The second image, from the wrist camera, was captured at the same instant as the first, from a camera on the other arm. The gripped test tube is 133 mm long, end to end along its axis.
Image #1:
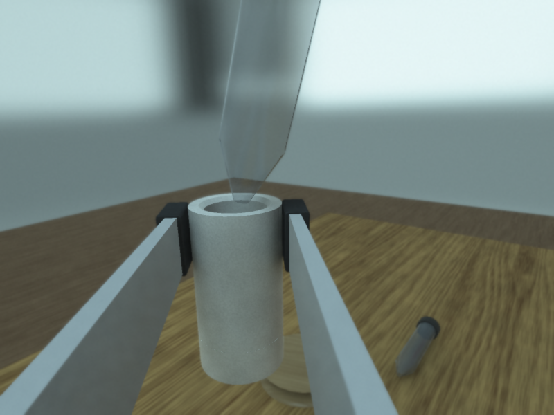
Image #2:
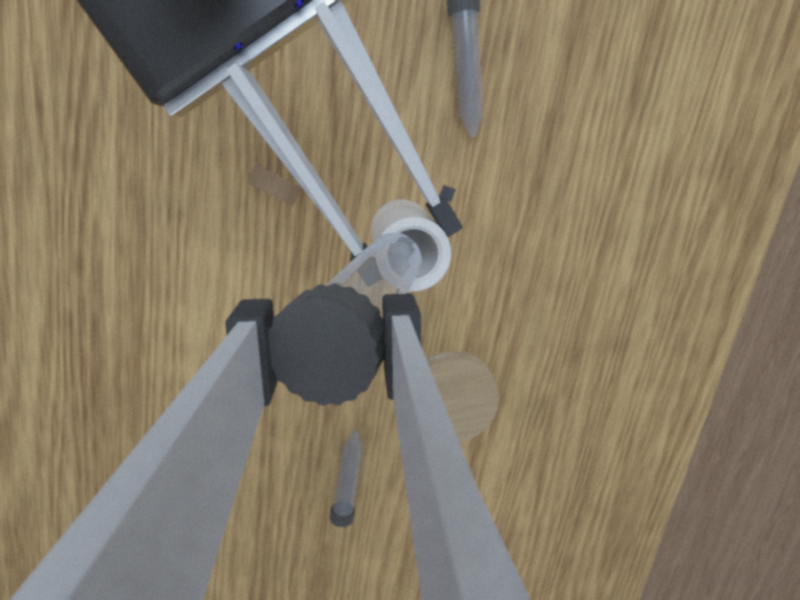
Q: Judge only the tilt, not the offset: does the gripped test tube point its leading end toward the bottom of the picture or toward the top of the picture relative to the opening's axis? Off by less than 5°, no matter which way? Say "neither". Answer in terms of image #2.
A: neither
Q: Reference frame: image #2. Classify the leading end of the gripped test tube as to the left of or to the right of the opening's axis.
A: Left
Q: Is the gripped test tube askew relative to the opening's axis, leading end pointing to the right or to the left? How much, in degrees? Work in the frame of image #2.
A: Right, 15°
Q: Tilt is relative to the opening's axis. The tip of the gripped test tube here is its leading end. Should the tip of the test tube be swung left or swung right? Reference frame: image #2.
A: It should be swung left.
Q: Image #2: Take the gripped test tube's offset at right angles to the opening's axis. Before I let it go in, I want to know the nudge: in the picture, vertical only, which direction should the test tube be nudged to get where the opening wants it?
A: Down
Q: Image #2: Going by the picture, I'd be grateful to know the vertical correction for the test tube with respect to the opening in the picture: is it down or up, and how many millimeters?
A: Down, 4.2 mm
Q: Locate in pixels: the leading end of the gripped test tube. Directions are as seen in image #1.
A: (241, 200)
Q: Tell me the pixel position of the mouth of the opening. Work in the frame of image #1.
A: (235, 203)
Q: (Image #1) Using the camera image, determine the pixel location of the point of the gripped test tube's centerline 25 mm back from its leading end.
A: (252, 141)
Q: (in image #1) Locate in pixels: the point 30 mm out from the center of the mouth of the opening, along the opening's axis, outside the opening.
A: (232, 132)
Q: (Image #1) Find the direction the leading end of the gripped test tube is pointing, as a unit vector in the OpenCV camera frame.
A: [-0.22, 0.90, 0.37]
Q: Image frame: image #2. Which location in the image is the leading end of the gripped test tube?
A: (402, 248)
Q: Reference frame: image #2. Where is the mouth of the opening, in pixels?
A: (413, 255)
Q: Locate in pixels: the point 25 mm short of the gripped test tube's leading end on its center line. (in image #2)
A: (393, 260)
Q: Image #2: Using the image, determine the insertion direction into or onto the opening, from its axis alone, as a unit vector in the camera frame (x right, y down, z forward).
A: [-0.08, -0.31, 0.95]
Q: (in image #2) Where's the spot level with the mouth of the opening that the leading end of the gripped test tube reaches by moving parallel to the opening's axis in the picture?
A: (402, 247)
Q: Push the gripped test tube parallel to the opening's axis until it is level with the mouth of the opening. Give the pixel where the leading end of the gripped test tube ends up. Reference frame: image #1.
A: (241, 207)
